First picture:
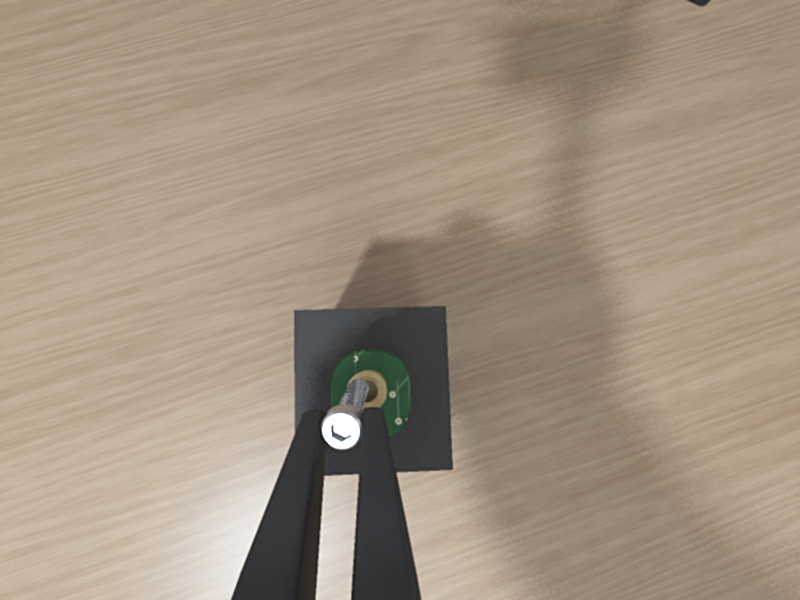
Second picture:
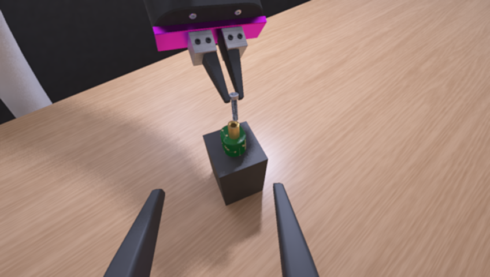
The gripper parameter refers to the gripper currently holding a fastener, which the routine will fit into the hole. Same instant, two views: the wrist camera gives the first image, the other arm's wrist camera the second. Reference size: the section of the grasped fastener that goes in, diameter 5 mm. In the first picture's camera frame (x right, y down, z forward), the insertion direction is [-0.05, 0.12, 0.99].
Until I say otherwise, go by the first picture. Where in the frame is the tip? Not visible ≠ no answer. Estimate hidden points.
x=358, y=387
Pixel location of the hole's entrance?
x=366, y=391
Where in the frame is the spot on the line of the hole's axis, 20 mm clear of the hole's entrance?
x=363, y=398
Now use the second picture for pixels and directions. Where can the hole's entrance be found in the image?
x=233, y=124
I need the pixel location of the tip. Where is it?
x=235, y=119
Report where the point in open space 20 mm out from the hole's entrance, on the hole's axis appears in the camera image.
x=232, y=108
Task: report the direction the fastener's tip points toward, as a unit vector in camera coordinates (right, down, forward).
[0.03, 0.80, 0.61]
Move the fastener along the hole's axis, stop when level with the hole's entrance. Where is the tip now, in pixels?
x=235, y=125
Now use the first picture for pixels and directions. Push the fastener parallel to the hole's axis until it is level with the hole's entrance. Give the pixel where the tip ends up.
x=359, y=385
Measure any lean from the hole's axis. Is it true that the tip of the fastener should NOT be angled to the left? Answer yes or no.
no
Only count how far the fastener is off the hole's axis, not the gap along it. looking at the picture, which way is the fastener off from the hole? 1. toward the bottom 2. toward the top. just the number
2
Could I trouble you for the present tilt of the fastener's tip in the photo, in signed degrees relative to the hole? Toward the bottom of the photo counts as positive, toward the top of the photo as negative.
-16°
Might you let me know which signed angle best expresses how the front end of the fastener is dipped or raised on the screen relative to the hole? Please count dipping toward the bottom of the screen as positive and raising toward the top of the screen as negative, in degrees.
-16°
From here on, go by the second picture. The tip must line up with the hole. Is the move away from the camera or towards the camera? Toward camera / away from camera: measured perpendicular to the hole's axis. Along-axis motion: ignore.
Away
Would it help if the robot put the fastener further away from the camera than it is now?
Yes
